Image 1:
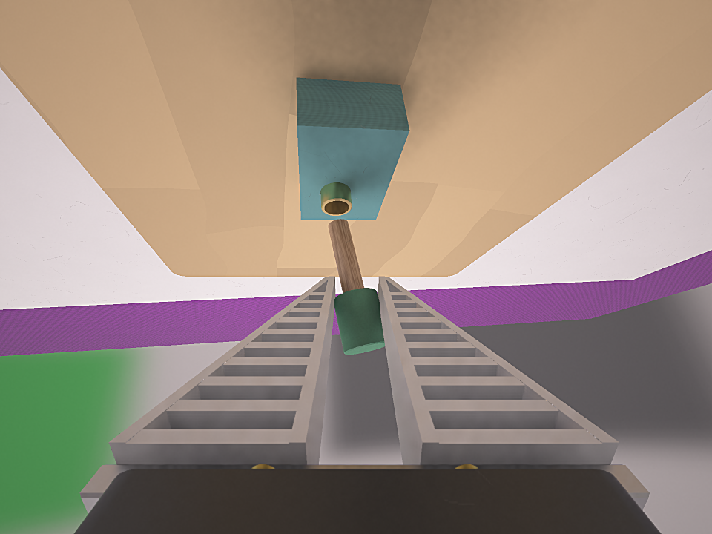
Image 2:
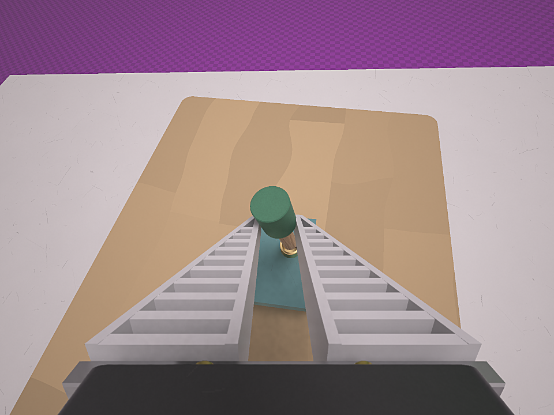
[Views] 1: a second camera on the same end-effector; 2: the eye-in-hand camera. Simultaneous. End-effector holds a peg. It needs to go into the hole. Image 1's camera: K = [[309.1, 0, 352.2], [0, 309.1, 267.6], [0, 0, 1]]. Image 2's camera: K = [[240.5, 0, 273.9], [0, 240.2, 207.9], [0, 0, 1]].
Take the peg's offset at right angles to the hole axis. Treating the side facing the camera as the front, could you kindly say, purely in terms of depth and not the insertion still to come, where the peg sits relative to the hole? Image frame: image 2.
In front of it
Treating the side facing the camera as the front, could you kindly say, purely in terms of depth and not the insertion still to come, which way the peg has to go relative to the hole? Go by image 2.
Toward the back
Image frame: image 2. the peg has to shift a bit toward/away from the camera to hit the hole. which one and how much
away, 3.2 mm
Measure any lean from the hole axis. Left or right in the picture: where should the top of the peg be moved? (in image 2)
Right
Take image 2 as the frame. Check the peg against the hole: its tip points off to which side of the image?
Right
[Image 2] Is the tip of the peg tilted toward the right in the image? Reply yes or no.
yes
